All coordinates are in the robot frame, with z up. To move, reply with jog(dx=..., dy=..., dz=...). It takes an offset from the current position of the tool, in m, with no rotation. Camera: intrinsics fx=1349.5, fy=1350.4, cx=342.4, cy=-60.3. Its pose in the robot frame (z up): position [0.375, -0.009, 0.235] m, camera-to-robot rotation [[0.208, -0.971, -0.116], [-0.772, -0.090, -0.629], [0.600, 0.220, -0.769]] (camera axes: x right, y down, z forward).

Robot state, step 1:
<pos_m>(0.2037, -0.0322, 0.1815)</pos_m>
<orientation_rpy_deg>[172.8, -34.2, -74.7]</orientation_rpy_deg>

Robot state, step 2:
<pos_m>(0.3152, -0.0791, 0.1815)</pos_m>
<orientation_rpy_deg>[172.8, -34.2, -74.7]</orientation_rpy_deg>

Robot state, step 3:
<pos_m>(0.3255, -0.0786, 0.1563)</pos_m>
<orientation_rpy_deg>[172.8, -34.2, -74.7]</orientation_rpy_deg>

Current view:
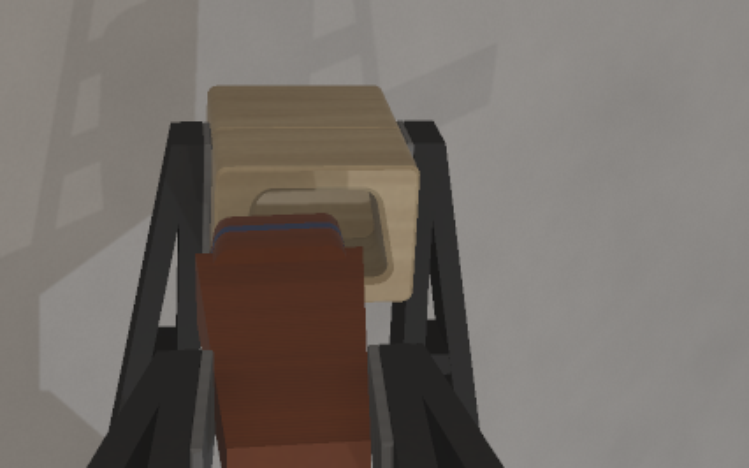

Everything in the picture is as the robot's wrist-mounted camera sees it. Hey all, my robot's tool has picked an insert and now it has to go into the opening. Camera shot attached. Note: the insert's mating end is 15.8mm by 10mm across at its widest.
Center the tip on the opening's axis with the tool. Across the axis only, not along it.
jog(dx=0.0016, dy=-0.0035, dz=0.0021)
